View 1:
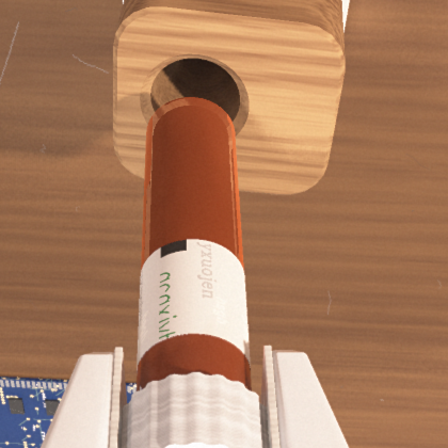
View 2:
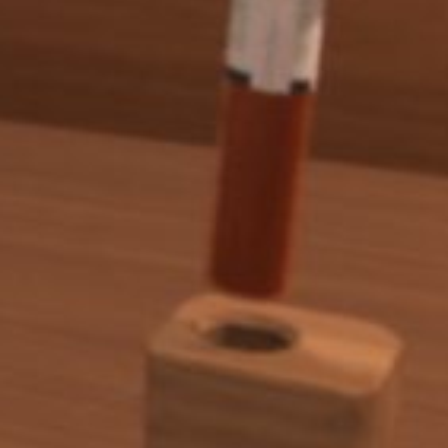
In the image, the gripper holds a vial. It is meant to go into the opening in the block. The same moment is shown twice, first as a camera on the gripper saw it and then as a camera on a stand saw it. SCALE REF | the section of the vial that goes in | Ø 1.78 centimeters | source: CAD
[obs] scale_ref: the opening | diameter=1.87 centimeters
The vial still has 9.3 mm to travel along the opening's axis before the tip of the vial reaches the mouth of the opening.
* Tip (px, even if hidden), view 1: (190, 133)
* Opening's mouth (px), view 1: (194, 104)
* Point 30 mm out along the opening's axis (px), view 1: (182, 191)
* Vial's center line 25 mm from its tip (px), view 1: (191, 210)
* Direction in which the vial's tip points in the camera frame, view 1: [-0.05, -0.73, 0.68]
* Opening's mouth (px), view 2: (245, 331)
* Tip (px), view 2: (245, 288)
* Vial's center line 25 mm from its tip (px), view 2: (258, 171)
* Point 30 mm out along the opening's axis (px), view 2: (249, 189)
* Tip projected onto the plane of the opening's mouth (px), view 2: (244, 332)
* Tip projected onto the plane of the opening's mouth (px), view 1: (194, 108)

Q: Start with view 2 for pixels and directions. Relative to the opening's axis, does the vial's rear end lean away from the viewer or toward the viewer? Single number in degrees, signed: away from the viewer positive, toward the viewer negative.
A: -1

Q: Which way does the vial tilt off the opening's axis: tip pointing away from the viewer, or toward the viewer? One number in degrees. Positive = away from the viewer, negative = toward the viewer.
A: 1

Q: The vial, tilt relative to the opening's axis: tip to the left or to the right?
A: Left

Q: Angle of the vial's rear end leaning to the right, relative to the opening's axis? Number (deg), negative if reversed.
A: 5

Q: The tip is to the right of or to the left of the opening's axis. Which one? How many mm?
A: Left, 0.3 mm

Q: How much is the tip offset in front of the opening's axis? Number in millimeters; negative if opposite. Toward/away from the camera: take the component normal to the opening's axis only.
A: 0.9

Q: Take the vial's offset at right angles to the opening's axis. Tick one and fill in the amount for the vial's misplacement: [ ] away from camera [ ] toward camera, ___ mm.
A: Toward camera, 0.9 mm
